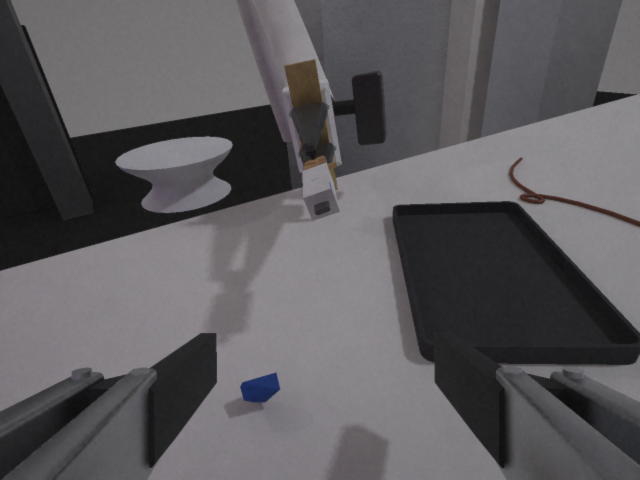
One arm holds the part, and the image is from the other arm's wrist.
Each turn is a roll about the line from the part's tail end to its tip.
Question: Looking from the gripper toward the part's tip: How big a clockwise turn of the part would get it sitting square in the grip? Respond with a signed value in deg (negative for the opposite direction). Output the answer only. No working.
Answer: -9
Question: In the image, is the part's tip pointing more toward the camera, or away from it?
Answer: Toward
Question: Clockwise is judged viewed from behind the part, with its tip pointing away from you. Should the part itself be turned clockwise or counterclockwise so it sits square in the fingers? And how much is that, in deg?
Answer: Counterclockwise, 9°
